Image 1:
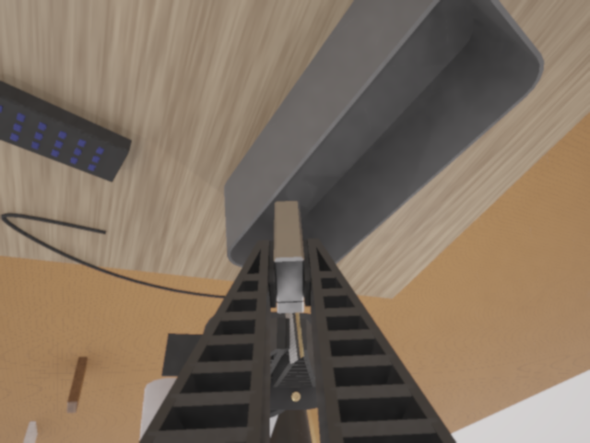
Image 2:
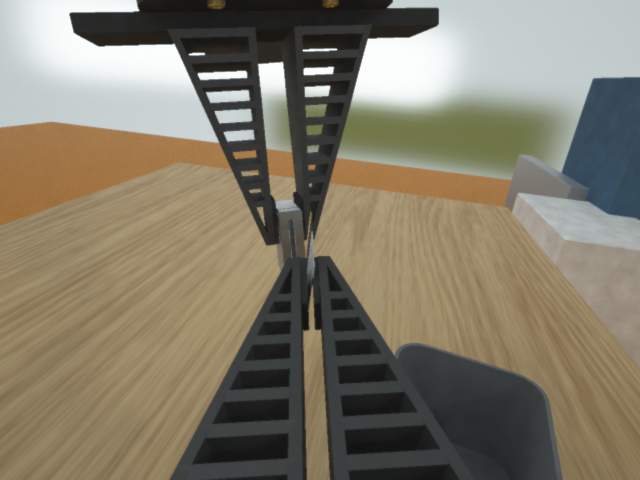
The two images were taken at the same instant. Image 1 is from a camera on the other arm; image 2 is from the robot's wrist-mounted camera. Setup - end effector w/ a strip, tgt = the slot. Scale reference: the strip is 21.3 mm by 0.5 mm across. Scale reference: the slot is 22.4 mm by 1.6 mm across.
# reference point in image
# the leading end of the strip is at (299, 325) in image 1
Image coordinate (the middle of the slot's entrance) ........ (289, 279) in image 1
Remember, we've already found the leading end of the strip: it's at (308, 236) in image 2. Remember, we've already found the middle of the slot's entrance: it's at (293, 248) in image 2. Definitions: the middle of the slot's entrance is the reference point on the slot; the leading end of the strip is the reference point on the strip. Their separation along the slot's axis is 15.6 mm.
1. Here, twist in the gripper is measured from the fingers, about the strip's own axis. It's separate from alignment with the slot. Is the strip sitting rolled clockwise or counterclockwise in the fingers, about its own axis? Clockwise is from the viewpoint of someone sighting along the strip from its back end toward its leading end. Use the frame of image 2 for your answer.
Clockwise
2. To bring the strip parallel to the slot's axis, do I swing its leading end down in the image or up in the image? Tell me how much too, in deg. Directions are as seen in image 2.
25° down
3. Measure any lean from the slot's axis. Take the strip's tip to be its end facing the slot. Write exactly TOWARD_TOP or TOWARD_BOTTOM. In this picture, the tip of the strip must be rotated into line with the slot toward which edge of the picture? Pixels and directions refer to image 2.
TOWARD_BOTTOM
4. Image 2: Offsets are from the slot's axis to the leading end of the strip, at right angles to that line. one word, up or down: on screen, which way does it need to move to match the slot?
down
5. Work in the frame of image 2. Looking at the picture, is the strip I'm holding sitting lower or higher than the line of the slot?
higher
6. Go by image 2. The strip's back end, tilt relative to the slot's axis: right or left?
Left
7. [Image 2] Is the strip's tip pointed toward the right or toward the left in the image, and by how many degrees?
Toward the right, 9°
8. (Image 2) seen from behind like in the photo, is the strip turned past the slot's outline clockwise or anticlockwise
clockwise
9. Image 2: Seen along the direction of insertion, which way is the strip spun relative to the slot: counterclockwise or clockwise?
It's spun clockwise.
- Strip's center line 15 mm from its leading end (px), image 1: (292, 332)
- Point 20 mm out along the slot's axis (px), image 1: (290, 314)
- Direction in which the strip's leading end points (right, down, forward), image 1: [0.19, -0.45, -0.87]
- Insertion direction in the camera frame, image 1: [-0.01, -0.79, -0.62]
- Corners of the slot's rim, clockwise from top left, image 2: (288, 220), (293, 219), (298, 275), (294, 276)
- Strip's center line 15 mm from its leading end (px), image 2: (309, 268)
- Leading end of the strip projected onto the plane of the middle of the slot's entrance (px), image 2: (300, 226)
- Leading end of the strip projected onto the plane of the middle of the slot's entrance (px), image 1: (299, 297)
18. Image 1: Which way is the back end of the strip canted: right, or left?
It's canted left.
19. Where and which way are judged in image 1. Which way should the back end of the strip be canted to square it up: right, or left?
It should be canted right.
